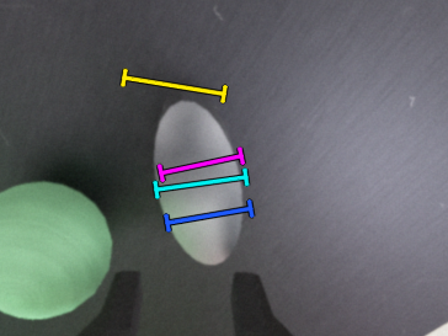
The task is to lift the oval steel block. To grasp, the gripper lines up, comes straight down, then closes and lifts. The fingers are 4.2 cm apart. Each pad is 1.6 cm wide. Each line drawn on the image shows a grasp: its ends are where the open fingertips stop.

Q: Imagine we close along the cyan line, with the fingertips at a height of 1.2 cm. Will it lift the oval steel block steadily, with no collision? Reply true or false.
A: true
